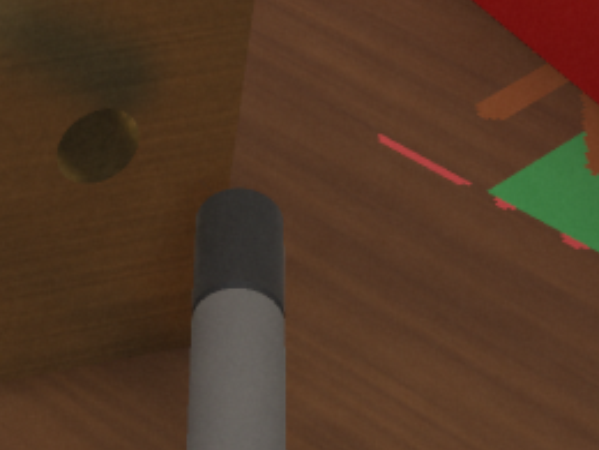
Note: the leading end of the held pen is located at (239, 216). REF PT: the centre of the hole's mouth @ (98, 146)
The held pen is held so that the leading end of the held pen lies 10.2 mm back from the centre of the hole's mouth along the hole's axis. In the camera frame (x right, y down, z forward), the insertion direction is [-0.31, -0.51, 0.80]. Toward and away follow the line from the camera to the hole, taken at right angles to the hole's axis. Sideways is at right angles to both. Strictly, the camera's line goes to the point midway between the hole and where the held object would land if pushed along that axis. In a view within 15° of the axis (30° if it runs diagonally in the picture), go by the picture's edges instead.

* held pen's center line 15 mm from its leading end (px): (237, 330)
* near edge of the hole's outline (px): (77, 119)
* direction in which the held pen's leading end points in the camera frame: [0.15, -0.53, 0.83]
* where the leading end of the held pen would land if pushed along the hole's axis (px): (187, 149)
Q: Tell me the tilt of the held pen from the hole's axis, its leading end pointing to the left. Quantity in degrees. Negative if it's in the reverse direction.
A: -22.1
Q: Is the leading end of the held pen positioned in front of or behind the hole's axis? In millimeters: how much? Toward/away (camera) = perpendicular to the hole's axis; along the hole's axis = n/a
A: 6.4 mm behind
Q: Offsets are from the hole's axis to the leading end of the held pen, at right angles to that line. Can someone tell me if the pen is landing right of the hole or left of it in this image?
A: It's landing right of it.
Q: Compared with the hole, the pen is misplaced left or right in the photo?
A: Right
